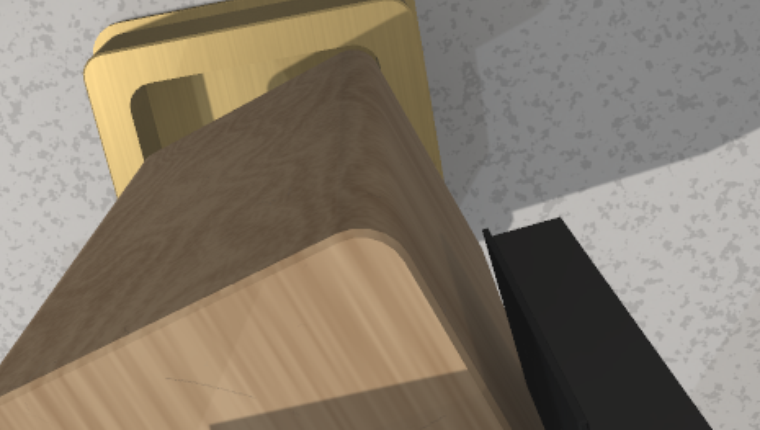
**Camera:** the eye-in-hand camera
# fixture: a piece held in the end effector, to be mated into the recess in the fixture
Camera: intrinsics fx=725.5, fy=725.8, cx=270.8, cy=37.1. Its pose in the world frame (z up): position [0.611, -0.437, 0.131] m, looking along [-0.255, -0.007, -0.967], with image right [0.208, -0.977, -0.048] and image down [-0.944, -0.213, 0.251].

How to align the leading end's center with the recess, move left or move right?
left
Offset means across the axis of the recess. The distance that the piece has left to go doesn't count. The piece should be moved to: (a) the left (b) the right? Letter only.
a
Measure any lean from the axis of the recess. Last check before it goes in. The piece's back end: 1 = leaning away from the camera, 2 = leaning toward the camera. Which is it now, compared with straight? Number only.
2
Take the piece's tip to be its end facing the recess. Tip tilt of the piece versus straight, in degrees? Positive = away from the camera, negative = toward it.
+2°
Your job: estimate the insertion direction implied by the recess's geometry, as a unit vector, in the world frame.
[0.00, 0.00, -1.00]
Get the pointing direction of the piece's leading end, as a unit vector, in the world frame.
[-0.03, -0.06, -1.00]
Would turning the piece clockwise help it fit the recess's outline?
Yes.
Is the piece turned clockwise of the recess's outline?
No.
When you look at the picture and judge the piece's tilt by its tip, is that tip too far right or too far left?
The tip is too far right.
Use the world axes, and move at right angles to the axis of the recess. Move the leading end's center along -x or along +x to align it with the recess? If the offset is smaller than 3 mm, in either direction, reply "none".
none
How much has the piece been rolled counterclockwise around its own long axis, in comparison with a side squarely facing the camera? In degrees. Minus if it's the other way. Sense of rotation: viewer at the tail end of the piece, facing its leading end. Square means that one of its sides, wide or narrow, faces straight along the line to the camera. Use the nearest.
+35
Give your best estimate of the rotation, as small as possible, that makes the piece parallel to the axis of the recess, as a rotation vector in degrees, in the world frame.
[3, -2, 0]
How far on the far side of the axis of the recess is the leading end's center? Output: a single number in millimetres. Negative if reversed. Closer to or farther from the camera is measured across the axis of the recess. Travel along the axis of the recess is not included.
0
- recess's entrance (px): (274,181)
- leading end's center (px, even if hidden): (311,214)
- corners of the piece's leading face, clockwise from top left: (136,164), (362,43), (488,265), (265,367)
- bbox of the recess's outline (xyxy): [124, 40, 417, 306]
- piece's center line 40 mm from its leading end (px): (293,385)
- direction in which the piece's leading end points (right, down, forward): [0.10, -0.21, 0.97]
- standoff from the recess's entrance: 11 mm
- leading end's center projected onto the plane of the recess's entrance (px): (310,185)
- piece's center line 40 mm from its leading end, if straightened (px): (313,399)
